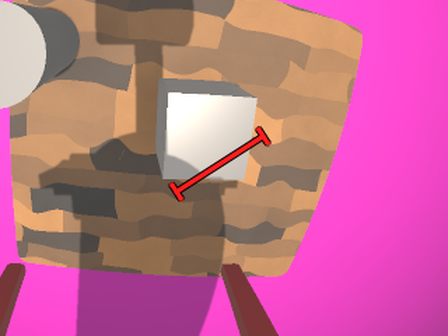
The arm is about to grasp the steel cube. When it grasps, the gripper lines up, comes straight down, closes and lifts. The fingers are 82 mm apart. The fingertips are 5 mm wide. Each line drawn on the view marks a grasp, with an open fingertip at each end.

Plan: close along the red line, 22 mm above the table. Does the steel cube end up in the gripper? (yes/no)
no
